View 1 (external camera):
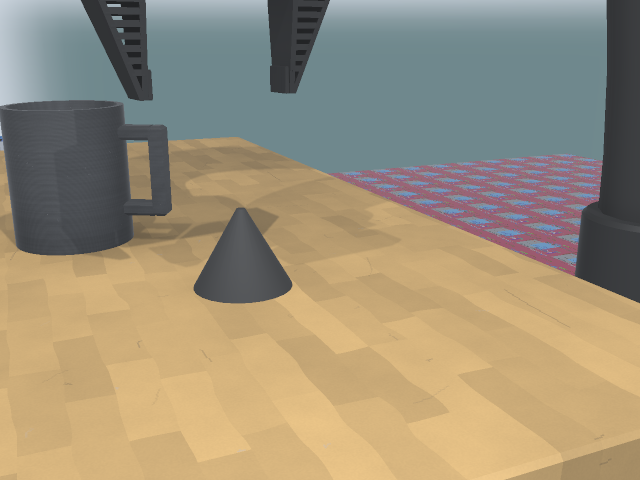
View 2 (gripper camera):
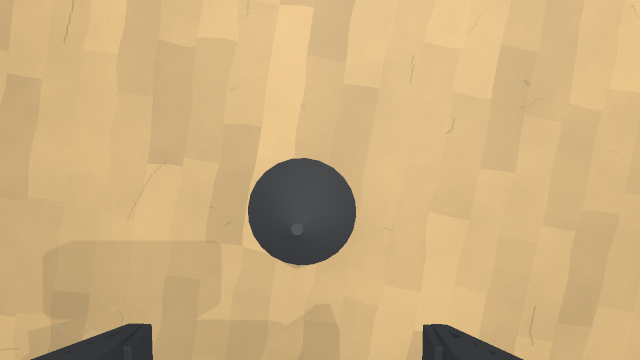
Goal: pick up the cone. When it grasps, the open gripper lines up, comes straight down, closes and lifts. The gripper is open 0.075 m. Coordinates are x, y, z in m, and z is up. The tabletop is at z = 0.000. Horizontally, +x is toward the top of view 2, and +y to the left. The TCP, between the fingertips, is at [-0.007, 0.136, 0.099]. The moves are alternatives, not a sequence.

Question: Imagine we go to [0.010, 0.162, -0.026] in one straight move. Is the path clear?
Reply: No

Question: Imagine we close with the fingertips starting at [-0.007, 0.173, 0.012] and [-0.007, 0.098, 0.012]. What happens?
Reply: It slips out as the fingers close.

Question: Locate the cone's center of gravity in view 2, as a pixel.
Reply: [300, 216]
